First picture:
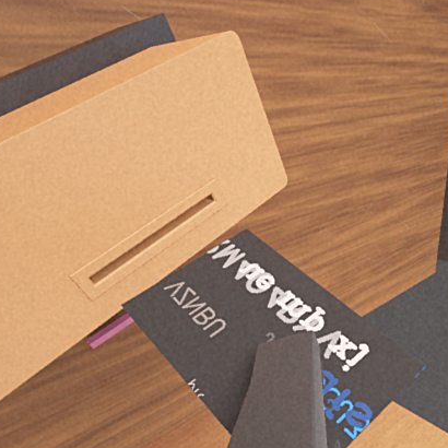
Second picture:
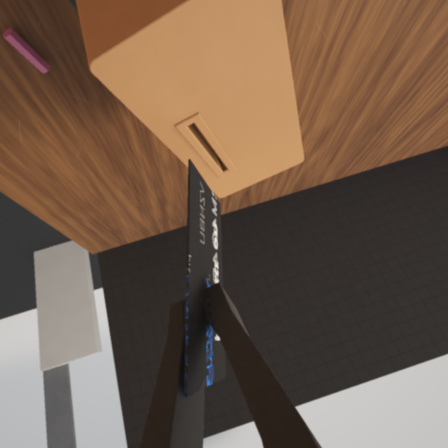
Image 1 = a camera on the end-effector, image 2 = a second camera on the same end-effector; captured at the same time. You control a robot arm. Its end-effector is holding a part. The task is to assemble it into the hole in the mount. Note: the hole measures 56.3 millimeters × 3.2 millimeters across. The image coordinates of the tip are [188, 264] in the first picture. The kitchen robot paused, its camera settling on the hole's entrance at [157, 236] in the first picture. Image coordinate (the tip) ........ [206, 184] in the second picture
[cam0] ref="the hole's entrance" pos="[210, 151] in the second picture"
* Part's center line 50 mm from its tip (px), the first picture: [277, 347]
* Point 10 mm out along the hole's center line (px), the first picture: [169, 242]
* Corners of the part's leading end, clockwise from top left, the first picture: [124, 302], [243, 229], [243, 231], [125, 303]
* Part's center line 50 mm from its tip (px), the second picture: [207, 287]
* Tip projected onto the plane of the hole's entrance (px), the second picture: [197, 158]
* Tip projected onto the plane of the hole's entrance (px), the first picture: [167, 253]

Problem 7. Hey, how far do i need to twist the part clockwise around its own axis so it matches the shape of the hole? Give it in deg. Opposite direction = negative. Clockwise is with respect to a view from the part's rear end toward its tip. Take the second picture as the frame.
-4

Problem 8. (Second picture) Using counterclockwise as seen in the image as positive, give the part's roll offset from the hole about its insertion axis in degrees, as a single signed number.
-4

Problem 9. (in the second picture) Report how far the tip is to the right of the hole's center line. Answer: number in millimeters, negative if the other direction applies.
-7.9

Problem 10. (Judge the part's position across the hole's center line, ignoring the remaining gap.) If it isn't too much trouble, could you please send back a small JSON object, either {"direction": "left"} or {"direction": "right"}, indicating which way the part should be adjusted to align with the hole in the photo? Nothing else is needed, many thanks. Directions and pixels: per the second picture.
{"direction": "right"}

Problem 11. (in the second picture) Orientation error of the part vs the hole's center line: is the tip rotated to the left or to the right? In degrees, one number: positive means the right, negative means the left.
17

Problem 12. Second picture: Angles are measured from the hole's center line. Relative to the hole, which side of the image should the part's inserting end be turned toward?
Left

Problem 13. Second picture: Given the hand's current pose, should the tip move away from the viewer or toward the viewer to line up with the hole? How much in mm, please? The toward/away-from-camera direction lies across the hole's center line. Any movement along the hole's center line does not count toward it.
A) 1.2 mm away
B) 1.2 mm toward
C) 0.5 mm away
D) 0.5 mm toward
B

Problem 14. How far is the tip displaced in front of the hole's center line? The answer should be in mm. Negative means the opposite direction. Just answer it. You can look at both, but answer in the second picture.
-1.2

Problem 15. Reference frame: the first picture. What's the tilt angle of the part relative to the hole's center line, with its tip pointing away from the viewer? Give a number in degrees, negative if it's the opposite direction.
-13

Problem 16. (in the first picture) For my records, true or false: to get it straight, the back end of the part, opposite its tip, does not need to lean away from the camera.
True
